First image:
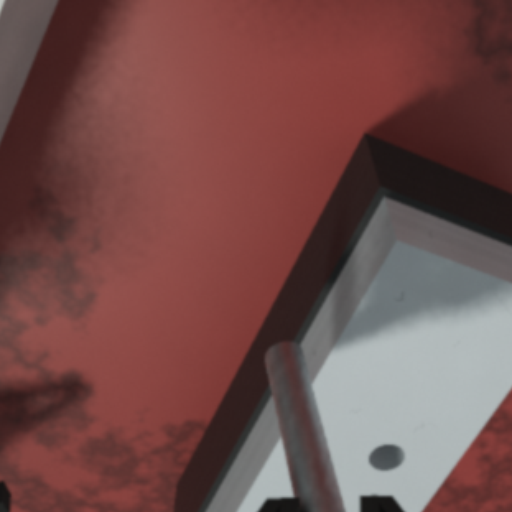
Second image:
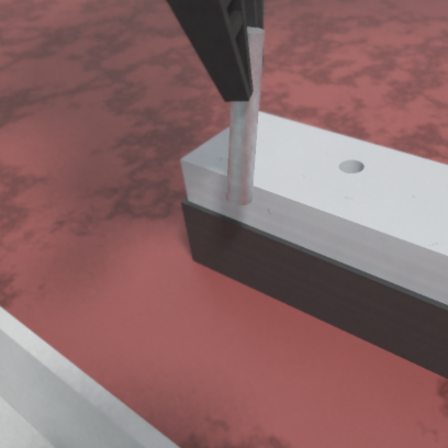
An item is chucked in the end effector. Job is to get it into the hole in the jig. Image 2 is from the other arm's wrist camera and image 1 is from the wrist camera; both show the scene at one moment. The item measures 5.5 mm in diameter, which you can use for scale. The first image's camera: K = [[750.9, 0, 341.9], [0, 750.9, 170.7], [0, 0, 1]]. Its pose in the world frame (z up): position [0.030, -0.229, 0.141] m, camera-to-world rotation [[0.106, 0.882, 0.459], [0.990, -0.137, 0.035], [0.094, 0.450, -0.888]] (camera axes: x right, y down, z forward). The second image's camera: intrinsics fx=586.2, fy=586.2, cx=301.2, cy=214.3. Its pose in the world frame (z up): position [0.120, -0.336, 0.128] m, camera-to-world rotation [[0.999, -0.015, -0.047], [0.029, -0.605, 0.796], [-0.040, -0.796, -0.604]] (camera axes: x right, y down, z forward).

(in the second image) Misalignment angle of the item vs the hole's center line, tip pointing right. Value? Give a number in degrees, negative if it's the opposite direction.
-9
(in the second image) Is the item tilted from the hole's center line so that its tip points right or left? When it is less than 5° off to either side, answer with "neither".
left
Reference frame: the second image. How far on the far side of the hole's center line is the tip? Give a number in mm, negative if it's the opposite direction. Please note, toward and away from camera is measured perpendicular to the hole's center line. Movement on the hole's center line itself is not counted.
-11.3
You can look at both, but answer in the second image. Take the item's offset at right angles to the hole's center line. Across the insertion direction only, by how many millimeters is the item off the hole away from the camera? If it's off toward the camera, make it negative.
-11.3 mm
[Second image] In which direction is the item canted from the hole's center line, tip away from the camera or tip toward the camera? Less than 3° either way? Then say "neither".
toward
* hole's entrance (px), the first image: [386, 457]
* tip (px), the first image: [283, 355]
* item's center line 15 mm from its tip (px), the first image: [305, 444]
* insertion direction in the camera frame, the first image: [-0.09, -0.45, 0.89]
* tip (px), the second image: [239, 199]
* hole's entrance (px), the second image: [351, 166]
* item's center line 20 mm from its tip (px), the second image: [244, 108]
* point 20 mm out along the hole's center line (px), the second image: [352, 84]
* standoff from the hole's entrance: 0.7 mm
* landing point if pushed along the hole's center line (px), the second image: [239, 201]
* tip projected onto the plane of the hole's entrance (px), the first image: [283, 352]
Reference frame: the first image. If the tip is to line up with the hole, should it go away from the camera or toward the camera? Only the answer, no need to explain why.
away
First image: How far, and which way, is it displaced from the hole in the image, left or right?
13.4 mm left
